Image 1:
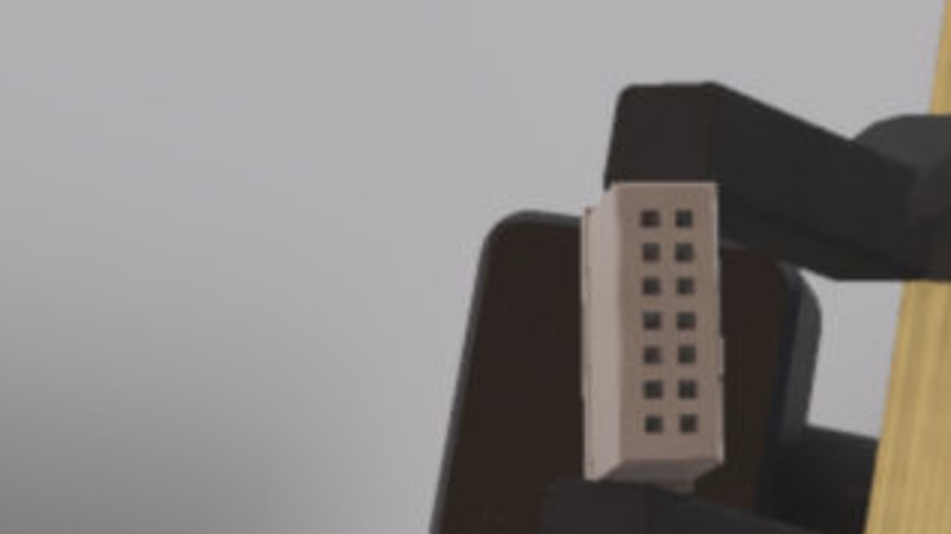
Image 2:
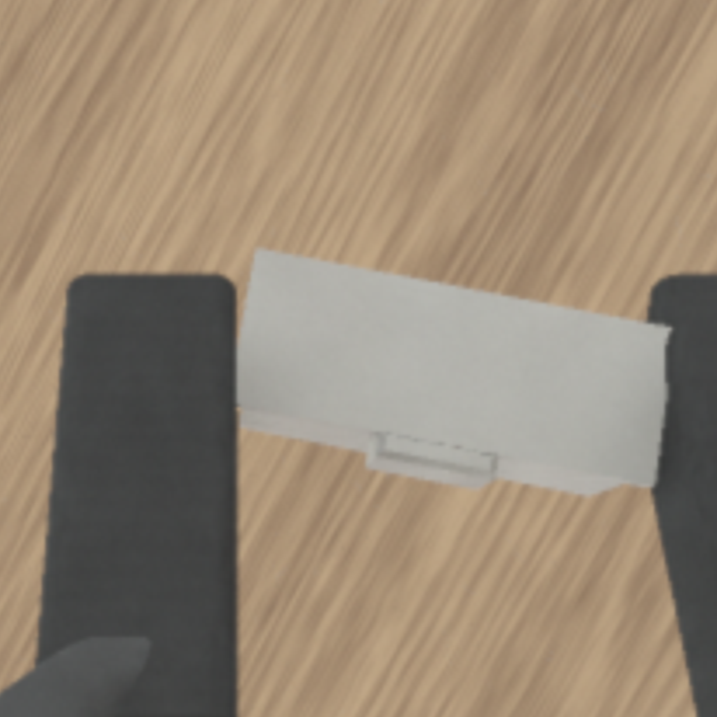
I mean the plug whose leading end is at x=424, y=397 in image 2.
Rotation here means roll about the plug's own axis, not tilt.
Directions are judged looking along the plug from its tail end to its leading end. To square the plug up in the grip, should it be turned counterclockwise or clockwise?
Counterclockwise
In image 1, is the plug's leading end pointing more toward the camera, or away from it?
Toward
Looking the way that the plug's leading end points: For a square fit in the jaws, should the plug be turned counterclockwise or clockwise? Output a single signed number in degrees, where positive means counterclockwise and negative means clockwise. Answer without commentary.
11
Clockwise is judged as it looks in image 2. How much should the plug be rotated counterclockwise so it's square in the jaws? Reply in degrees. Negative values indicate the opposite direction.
11
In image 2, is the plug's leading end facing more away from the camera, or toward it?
Away
